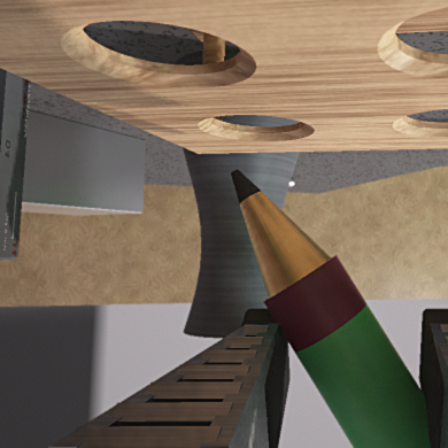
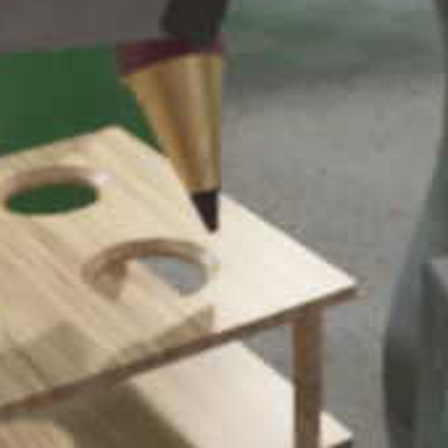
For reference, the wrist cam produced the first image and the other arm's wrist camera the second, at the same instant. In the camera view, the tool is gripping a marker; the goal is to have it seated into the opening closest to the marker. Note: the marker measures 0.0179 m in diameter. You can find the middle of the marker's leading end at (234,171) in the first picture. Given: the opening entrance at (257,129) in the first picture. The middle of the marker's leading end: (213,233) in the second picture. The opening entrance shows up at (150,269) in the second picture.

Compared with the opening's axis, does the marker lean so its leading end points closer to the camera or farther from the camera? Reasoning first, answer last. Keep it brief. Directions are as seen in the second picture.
If it were straight, the marker would be seen about 63° from end-on
It's seen about 94° from end-on
Its tail end leans 94 - 63 = 31° farther from the camera, so its leading end points closer to the camera
Answer: closer
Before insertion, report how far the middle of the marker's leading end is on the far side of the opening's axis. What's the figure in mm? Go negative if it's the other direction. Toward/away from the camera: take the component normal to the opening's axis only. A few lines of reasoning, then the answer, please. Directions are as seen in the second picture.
The second picture: leading end at (213,233), opening at (150,269)
The first picture: leading end at (234,171), opening at (257,129)
Let g be the gap along the axis, d the offset away from the second picture's camera, and s the offset to the right in the second picture
s ≈ 10.4 mm
In the second picture it looks 4.9 mm out along the axis: 0.88 g + 0.47 d - 0.01 s = 4.9
In the first picture it looks -4.6 mm across the axis (right is positive): 0.98 d - 0.18 s = -4.6
Solving: g = 7.2 mm, d = -2.8 mm
Answer: -2.8
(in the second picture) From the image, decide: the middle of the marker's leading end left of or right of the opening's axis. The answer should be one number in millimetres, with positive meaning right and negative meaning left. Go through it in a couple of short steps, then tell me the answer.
Leading end at (213,233), opening at (150,269)
Gap along the axis ≈ 7.2 mm
Pushed straight in, it lands at (215,273)
Its miss has a component of 64.9 px right
Scale that way ≈ 6.27 px/mm
Offset = 64.9 / 6.27 = 10.4 mm
Answer: 10.4
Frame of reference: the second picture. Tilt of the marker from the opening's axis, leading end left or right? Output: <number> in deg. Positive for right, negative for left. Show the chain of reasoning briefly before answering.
Leading end at (213,233)
20 mm back along its center line: (184,109)
If it were straight, that would be at (207,113)
The difference has a component of 21.0 px left
At about 6.5 px/mm, that's 21.0 / 6.5 = 3.2 mm
Its tail end leans asin(3.2 / 20) = 9° that way, so its leading end points right
Answer: 9
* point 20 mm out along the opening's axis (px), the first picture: (255,230)
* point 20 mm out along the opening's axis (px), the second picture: (141,154)
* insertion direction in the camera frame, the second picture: [0.10, 0.89, 0.44]
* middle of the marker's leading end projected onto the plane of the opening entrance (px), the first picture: (235,138)
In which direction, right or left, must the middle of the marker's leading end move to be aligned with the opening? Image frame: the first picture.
right
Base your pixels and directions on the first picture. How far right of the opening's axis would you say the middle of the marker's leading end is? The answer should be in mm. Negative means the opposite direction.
-4.4
